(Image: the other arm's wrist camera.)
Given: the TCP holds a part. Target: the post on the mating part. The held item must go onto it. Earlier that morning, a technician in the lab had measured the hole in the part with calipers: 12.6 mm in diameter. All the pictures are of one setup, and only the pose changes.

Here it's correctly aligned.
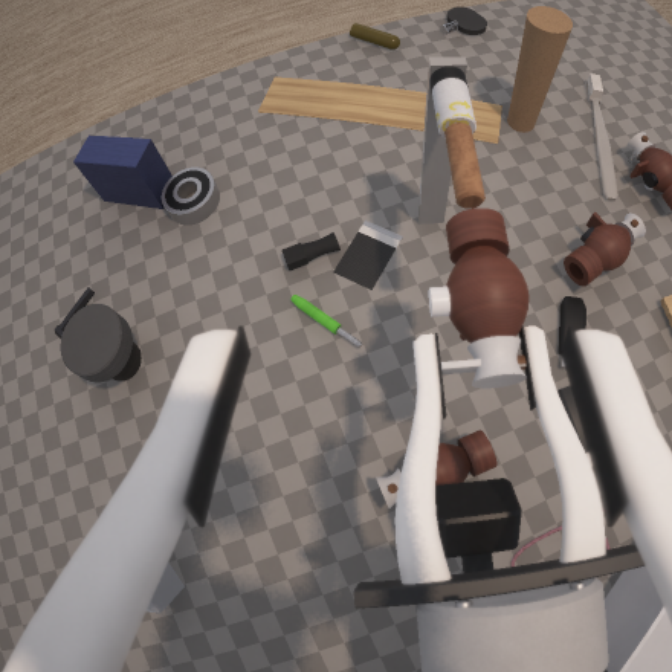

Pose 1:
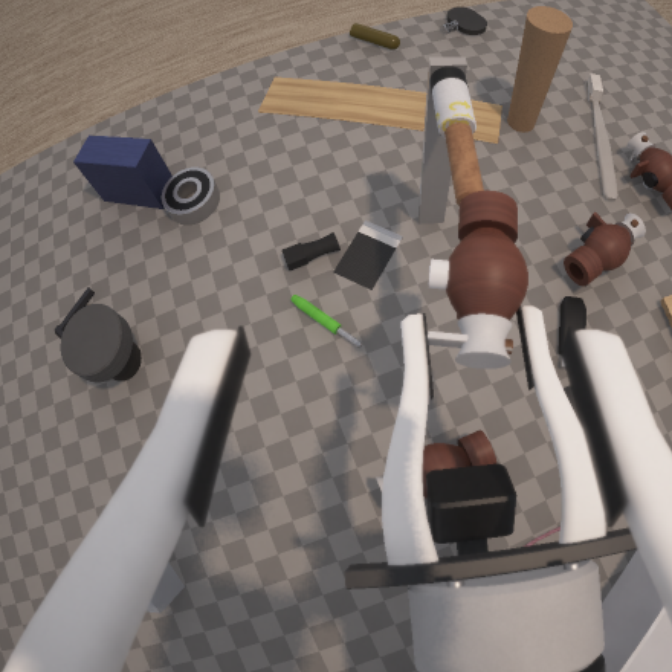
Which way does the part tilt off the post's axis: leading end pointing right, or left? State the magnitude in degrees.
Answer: right, 9.9°
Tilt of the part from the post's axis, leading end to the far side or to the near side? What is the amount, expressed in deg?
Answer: far side, 2.9°
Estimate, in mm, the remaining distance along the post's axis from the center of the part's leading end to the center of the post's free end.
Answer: 3.9 mm

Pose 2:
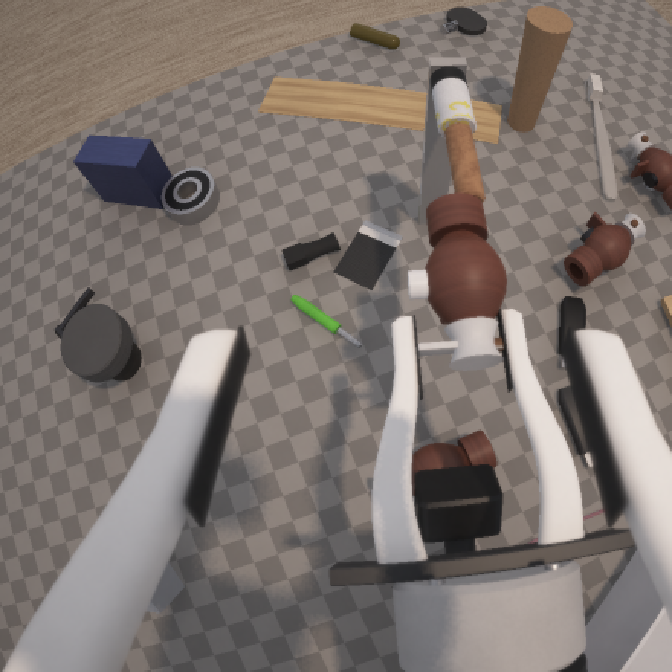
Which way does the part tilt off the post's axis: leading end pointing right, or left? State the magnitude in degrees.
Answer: 0.0°
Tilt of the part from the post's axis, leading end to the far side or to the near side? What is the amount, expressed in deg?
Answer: 0.0°
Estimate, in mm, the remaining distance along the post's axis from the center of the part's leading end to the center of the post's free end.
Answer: 2.6 mm

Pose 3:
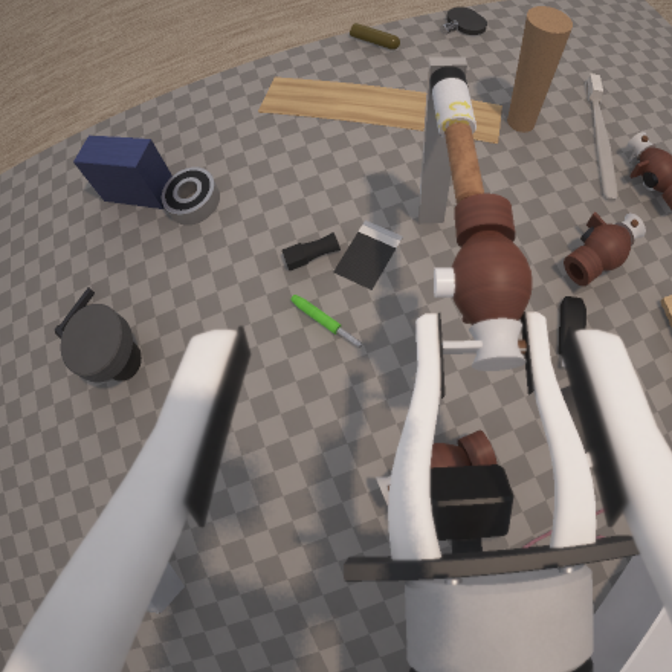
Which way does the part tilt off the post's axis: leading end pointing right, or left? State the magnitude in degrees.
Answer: right, 3.0°
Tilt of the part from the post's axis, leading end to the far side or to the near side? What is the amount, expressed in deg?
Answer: near side, 0.1°
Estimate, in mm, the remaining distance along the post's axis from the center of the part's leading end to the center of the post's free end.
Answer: 3.9 mm

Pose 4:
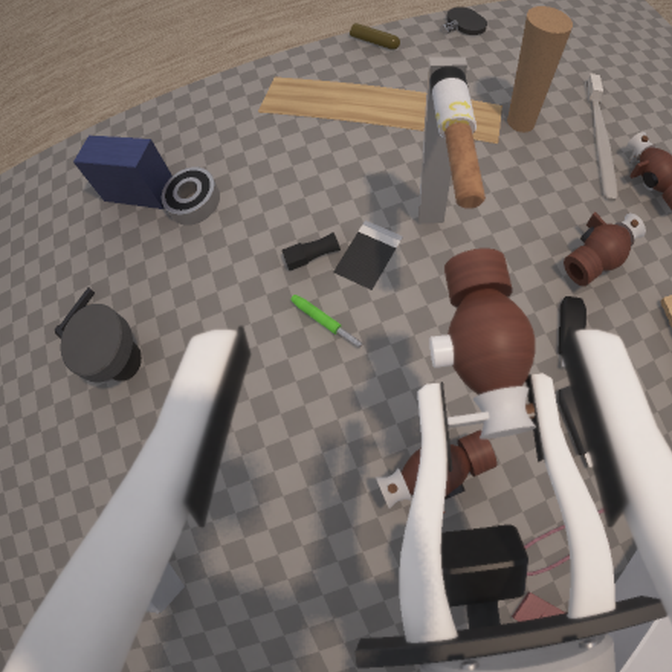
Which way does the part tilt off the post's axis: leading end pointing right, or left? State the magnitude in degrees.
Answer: left, 2.9°
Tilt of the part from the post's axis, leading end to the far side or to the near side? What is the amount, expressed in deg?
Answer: near side, 0.8°
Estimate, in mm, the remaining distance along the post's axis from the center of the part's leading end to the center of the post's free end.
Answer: 28.1 mm

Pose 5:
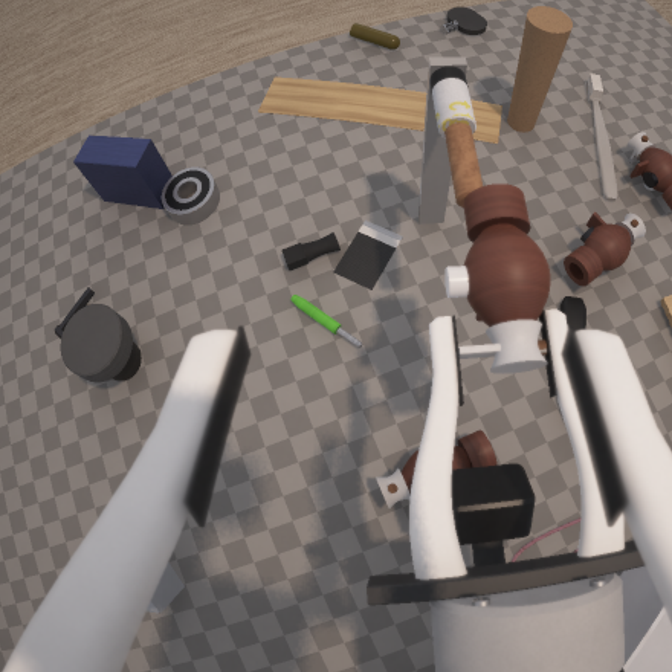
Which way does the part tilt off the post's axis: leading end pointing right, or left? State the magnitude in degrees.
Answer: right, 1.3°
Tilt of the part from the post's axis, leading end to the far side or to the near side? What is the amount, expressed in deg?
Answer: near side, 3.3°
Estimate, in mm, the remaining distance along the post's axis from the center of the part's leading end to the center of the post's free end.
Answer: 8.3 mm

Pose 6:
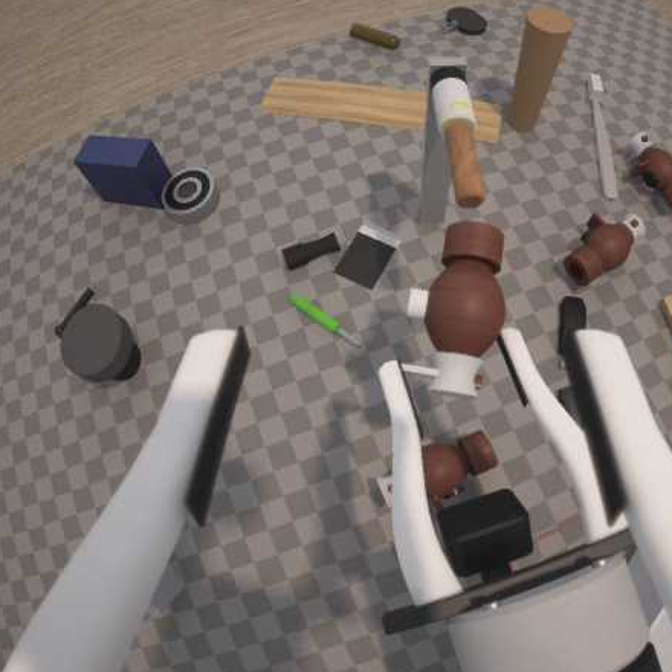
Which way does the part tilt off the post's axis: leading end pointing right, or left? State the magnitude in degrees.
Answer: right, 15.7°
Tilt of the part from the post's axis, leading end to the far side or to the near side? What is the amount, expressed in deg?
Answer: near side, 4.6°
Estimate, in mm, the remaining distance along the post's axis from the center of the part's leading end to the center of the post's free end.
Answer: 13.2 mm

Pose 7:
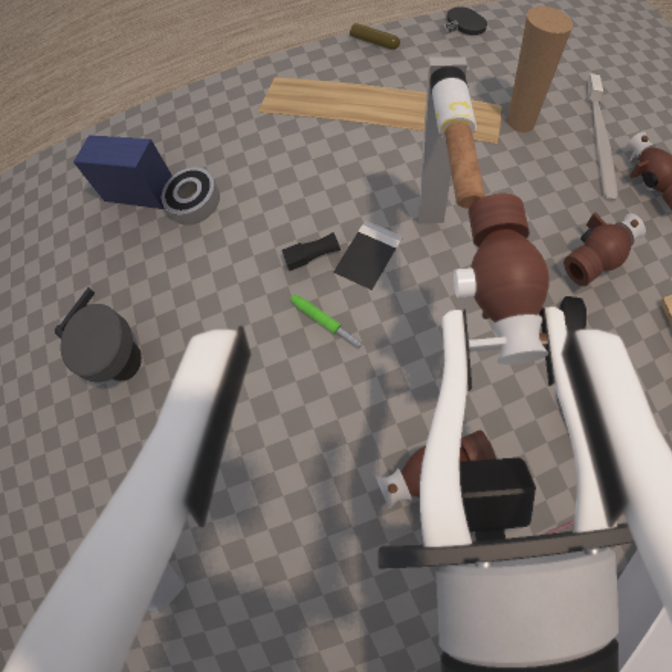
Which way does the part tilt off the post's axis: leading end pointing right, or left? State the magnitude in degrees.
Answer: left, 0.2°
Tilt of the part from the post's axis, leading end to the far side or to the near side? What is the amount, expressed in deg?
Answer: near side, 2.6°
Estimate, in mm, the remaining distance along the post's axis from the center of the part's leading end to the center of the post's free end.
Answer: 0.6 mm
